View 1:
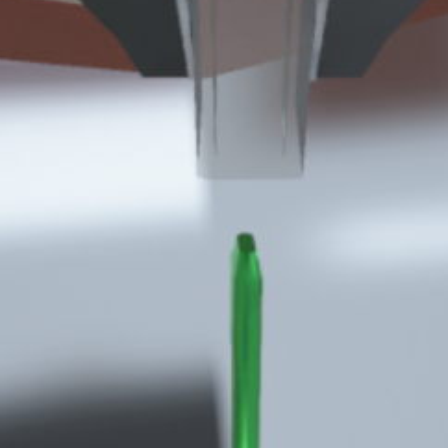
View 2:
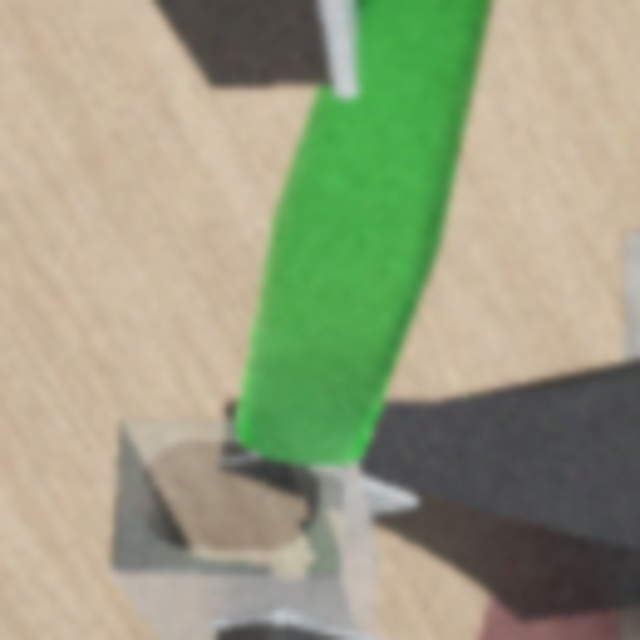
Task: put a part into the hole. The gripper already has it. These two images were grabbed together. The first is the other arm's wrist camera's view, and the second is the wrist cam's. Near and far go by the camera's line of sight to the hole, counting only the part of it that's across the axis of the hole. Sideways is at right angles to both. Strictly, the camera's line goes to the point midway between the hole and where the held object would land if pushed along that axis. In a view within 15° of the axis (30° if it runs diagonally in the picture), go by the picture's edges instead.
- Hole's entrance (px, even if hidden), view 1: (249, 139)
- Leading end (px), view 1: (246, 242)
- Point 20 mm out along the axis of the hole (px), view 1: (247, 253)
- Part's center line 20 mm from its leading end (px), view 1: (245, 358)
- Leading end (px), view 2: (296, 448)
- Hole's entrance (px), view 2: (228, 495)
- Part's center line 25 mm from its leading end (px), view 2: (327, 337)
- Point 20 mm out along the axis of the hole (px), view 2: (193, 416)
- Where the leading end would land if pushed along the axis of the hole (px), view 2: (311, 494)
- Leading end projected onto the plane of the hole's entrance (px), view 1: (247, 168)
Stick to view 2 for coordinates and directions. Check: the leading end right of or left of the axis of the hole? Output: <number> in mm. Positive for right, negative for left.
6
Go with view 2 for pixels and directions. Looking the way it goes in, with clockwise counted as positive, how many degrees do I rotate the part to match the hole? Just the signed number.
-5
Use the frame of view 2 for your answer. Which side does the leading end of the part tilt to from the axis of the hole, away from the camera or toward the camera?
Away
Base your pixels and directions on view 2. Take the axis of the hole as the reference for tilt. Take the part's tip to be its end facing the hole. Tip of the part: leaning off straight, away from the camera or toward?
Away
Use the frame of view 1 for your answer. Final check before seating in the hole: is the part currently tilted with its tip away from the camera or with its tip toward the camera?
It is tilted with its tip 10° away from the camera.
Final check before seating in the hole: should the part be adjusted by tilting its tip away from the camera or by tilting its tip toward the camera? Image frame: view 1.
It should be adjusted by tilting its tip 10° toward the camera.
